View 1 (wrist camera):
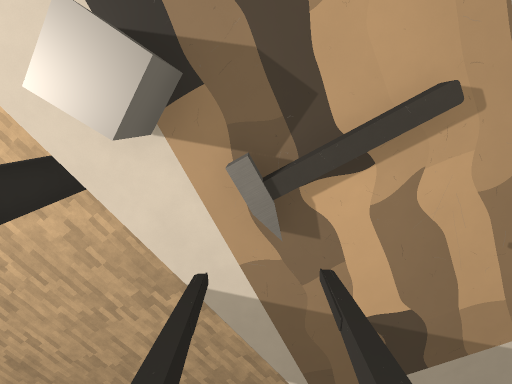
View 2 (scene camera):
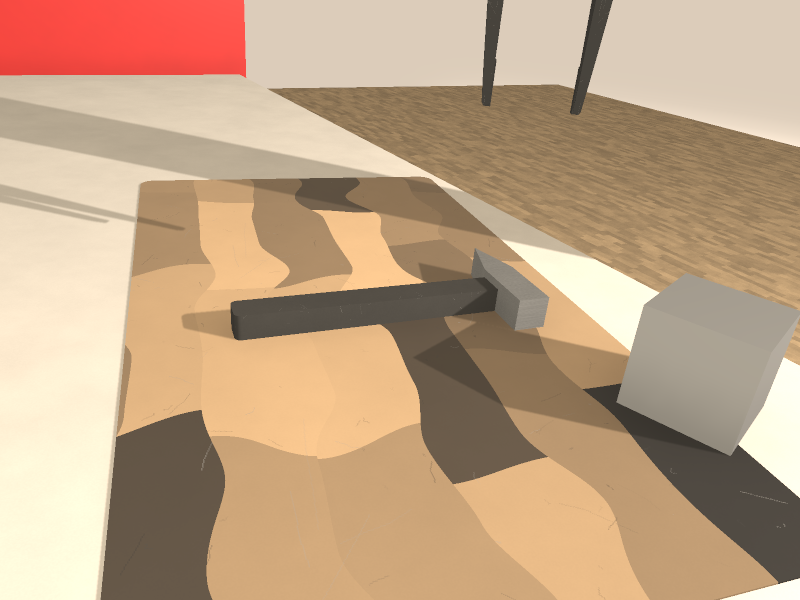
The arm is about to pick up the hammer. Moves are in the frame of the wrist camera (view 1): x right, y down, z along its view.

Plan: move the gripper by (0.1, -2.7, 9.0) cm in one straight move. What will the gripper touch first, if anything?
Nothing

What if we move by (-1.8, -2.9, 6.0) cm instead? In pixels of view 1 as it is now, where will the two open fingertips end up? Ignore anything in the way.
(199, 202) and (268, 199)

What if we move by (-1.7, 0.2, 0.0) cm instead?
(166, 283) and (277, 280)
